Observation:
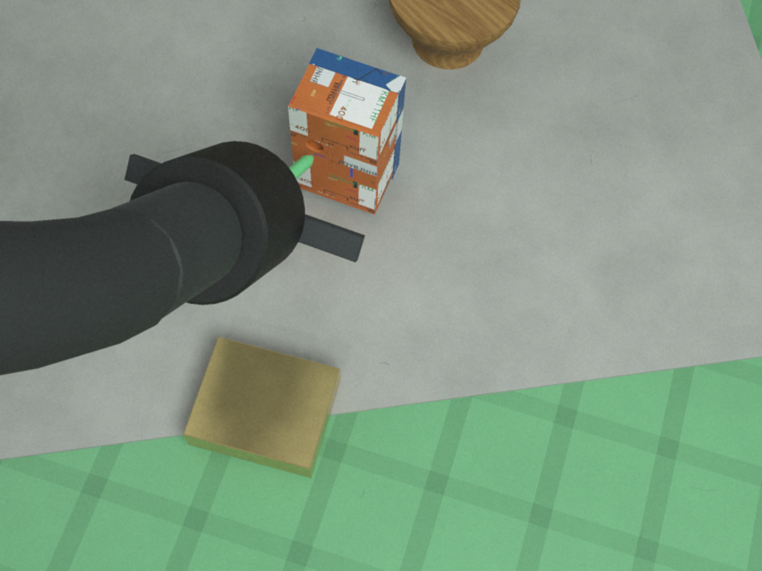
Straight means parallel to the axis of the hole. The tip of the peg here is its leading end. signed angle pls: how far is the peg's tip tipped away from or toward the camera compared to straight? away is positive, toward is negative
+18°
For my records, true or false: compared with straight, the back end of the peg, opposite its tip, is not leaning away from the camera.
True
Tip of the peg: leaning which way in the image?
Right
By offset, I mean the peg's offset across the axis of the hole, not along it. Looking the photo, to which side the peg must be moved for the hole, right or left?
Left
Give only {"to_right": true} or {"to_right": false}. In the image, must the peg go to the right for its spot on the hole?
{"to_right": false}
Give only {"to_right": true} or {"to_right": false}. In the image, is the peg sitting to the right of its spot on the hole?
{"to_right": true}
